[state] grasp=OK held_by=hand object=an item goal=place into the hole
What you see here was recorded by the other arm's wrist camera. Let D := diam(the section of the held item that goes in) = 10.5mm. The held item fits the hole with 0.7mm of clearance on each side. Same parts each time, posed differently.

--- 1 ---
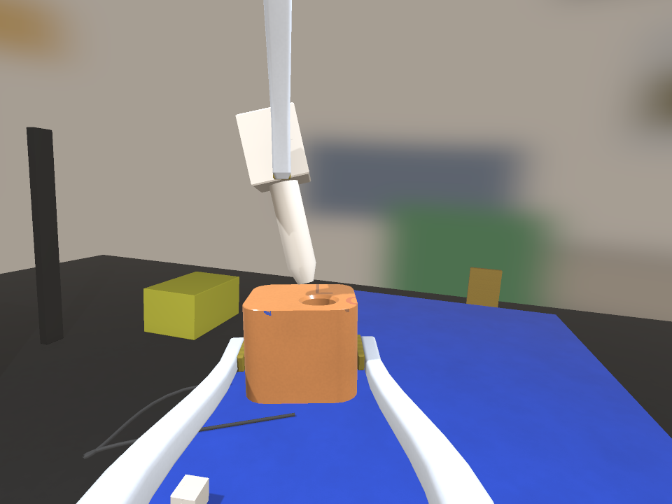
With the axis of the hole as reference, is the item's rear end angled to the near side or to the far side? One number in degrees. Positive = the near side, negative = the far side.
-8
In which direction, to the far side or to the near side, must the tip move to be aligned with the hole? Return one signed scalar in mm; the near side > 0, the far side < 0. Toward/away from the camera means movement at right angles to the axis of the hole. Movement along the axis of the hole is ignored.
7.1
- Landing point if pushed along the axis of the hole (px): (305, 294)

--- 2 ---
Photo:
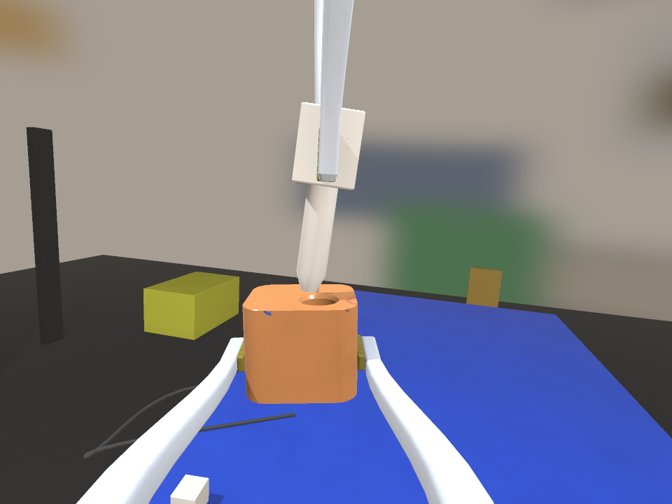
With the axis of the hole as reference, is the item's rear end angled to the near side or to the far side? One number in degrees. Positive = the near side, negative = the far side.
0
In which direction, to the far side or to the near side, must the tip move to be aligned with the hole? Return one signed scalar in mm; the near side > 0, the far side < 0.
2.7
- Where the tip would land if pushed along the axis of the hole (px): (308, 297)

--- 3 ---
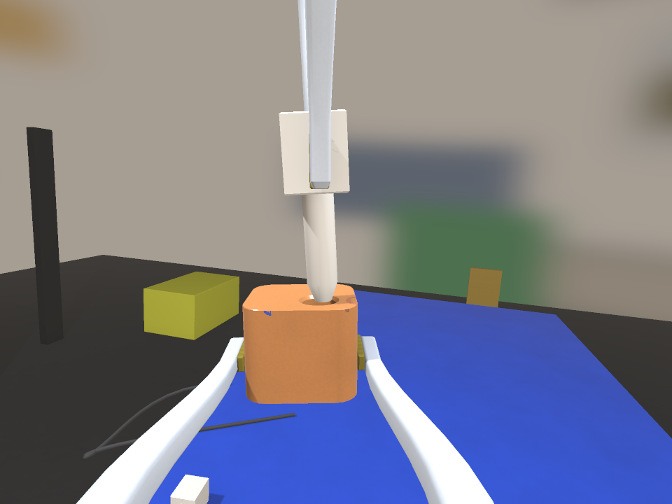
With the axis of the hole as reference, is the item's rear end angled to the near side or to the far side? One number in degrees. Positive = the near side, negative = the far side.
1
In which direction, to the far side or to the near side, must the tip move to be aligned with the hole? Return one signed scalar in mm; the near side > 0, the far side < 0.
-1.1
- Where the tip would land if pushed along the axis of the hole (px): (323, 300)

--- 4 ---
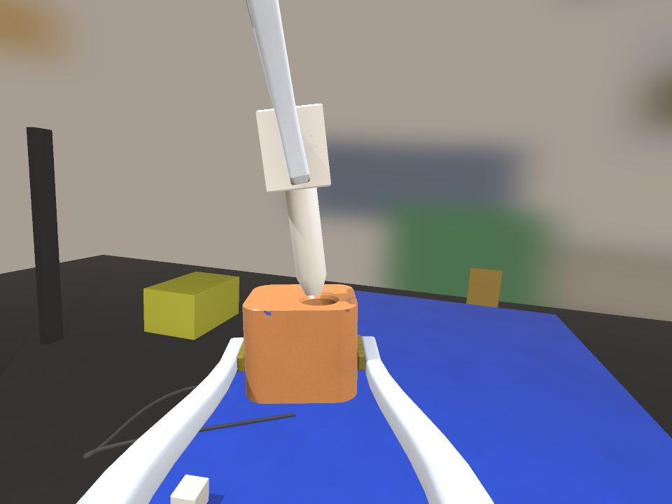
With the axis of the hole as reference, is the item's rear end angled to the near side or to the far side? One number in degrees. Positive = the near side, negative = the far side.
3
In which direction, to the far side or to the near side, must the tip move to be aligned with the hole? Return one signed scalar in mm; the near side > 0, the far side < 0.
1.1
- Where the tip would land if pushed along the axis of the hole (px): (313, 299)

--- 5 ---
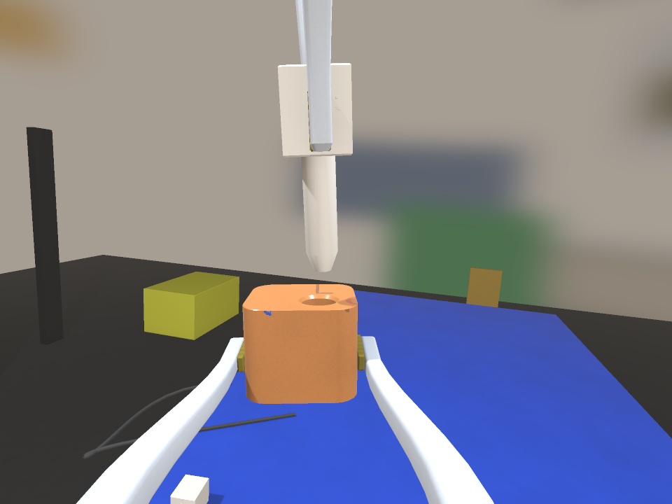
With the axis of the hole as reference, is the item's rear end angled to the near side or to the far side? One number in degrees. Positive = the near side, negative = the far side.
5
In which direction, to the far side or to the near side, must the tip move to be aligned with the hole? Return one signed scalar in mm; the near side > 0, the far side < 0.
-5.3
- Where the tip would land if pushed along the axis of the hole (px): (322, 304)

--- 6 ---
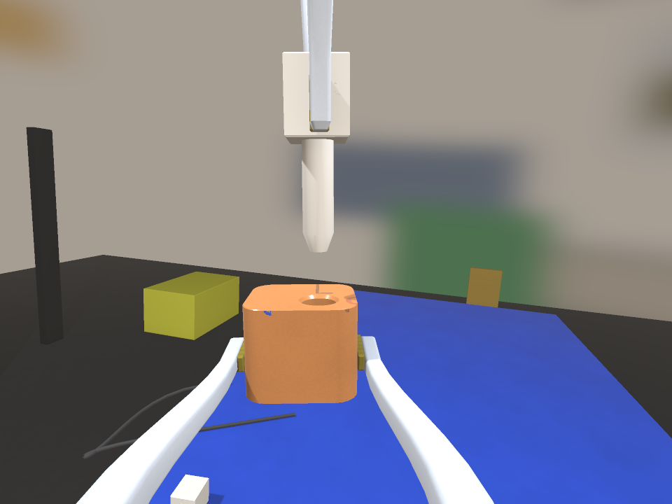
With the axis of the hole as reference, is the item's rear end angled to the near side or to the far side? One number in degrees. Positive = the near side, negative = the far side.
0
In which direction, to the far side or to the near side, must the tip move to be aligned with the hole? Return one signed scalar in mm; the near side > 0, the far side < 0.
0.0
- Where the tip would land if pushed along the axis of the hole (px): (318, 299)

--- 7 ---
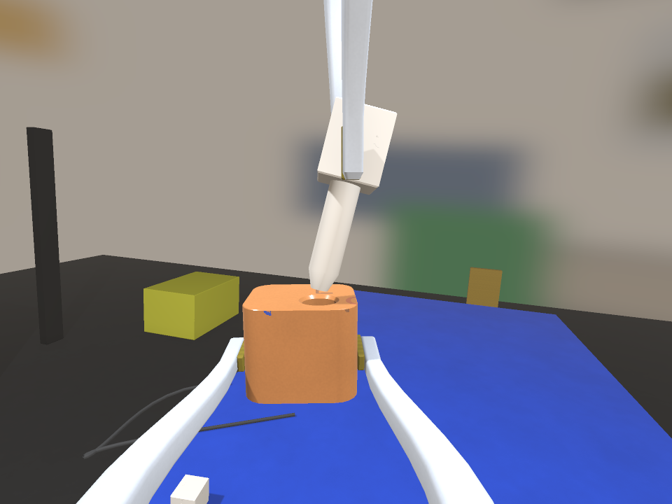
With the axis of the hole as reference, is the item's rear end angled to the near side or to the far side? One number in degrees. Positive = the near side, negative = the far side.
-8
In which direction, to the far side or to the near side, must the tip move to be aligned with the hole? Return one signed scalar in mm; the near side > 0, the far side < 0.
-3.0
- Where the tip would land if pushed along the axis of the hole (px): (319, 302)

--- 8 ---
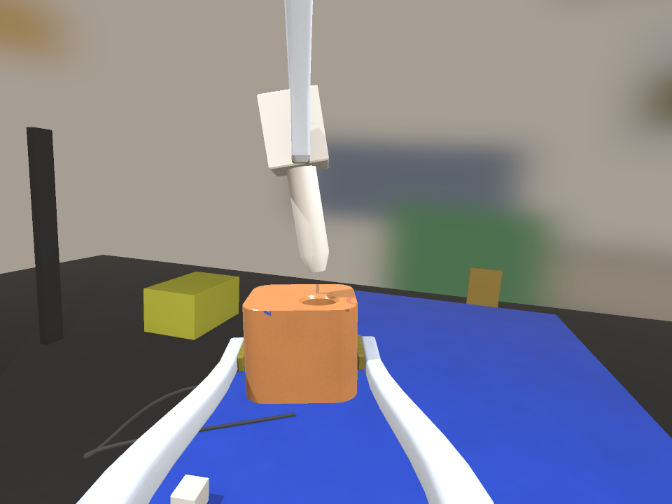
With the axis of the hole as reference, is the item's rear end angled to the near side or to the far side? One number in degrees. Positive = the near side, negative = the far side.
-6
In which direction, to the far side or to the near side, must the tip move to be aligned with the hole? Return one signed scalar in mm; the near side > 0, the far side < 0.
4.8
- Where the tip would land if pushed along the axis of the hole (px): (317, 296)
